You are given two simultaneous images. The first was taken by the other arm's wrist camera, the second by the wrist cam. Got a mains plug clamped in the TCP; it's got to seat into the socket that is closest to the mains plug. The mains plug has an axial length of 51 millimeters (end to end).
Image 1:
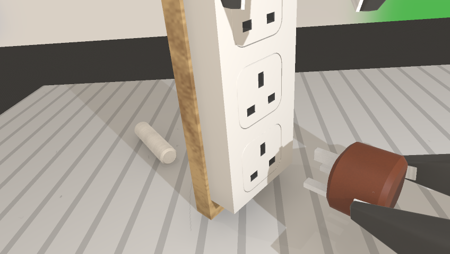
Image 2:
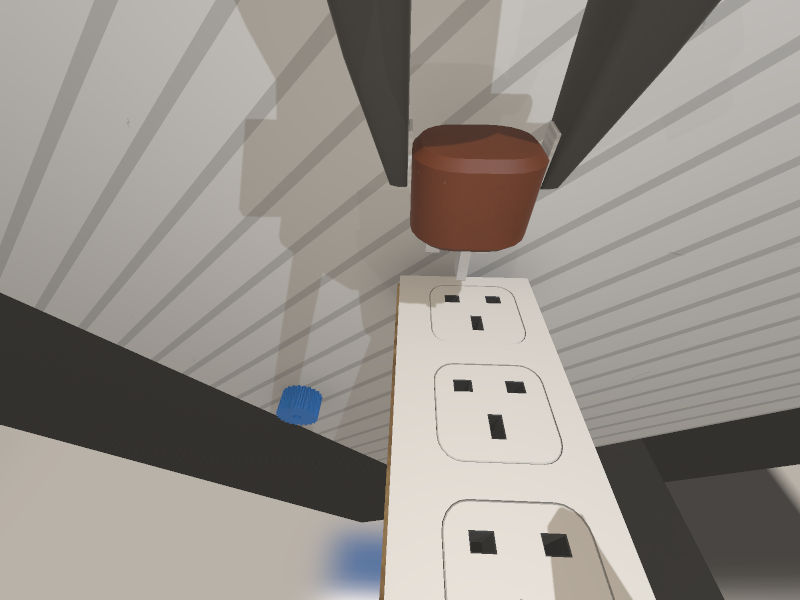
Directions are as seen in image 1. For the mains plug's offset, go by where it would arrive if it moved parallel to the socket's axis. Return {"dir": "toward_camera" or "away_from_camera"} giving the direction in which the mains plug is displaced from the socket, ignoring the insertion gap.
{"dir": "away_from_camera"}
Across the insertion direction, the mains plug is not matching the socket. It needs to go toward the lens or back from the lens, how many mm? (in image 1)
Toward the lens, 8.7 mm.
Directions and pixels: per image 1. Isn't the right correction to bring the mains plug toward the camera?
Yes
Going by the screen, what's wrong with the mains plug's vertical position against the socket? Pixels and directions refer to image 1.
It's high
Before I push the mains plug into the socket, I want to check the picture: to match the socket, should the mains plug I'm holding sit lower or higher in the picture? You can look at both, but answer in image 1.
lower
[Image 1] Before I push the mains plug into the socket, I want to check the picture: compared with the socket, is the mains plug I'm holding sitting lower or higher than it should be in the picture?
higher
